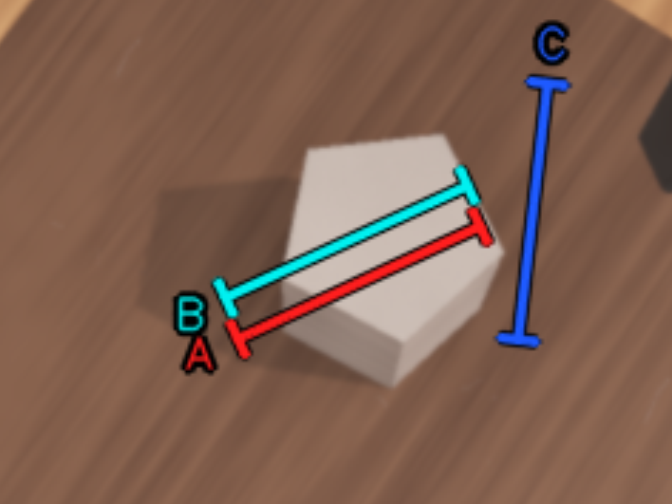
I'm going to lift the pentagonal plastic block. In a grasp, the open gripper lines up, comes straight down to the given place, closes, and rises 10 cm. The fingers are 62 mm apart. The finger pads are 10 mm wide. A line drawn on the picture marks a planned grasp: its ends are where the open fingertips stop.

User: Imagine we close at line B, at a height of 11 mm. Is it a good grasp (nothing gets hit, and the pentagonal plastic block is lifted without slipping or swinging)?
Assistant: Yes
